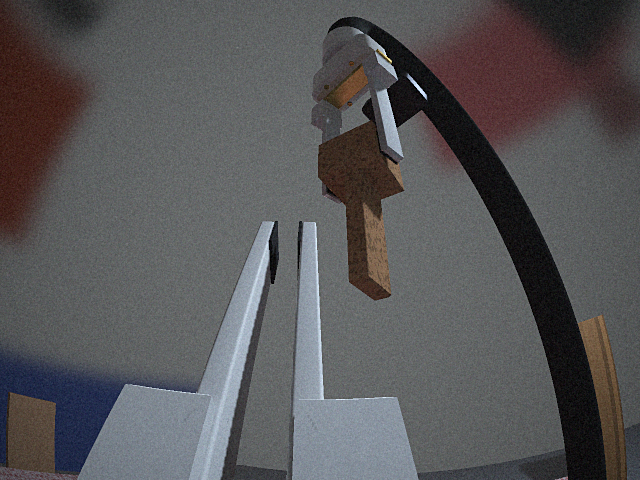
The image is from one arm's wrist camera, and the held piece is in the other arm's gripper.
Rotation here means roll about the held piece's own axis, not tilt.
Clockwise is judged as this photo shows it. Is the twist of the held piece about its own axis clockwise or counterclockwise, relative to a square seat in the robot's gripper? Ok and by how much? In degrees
Clockwise, 16.3 deg

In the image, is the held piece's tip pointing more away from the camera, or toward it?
Toward
